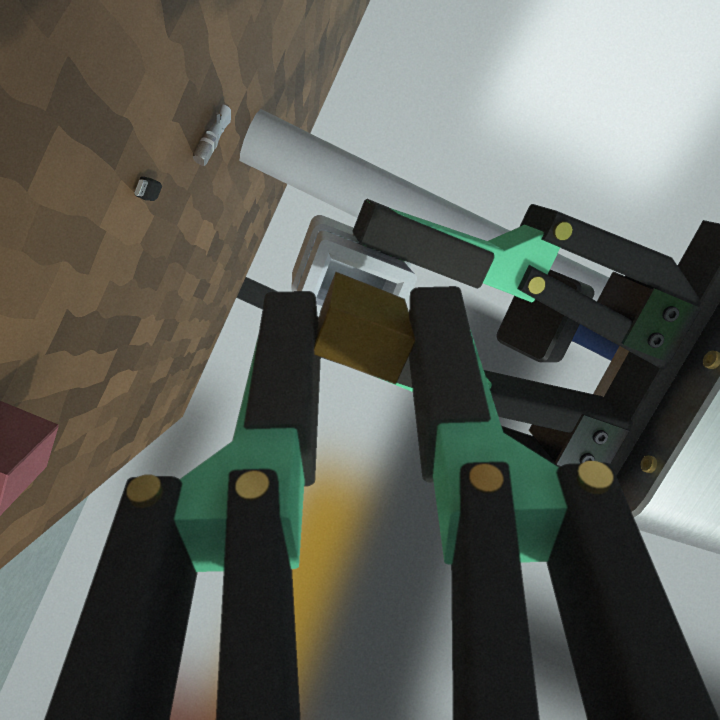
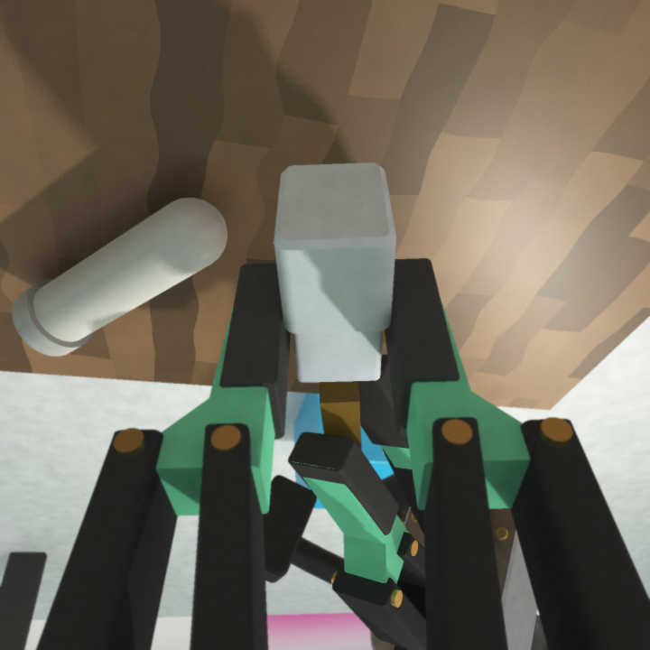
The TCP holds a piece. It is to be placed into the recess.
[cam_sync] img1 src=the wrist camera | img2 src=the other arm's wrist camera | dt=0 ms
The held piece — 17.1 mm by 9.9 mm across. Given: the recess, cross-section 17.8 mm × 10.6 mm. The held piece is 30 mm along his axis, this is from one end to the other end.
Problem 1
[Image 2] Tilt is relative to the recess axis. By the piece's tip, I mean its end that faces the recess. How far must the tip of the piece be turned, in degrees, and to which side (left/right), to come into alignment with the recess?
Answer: 2 degrees, right

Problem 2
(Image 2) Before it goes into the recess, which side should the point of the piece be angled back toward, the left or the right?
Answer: It should be angled back toward the right.

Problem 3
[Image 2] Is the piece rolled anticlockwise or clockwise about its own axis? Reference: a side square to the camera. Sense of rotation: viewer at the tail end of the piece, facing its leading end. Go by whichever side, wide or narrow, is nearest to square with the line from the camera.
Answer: Anticlockwise

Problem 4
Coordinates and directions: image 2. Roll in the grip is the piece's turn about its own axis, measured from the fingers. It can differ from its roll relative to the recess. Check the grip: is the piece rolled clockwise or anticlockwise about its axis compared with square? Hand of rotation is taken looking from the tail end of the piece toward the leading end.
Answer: Clockwise

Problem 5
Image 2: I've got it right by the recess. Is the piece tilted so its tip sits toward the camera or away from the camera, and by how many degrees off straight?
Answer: Tip toward the camera, 5°

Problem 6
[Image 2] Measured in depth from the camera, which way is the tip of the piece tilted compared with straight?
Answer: Toward the camera

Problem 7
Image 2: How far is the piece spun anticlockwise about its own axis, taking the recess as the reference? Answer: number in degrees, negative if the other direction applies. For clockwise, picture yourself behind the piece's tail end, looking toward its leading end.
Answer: 0

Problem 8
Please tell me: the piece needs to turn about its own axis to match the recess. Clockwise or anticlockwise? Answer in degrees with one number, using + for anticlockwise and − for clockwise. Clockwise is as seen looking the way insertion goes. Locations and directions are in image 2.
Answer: 0
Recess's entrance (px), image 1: (357, 291)
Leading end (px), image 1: (362, 304)
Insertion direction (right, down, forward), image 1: [-0.10, -0.34, 0.93]
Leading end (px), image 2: (338, 373)
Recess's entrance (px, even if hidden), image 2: (337, 339)
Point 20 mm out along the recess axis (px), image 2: (339, 392)
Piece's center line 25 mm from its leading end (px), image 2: (343, 423)
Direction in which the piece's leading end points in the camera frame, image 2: [-0.07, -0.65, -0.76]
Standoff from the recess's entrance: 12 mm
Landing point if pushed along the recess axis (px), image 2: (337, 340)
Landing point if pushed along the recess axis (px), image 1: (357, 291)
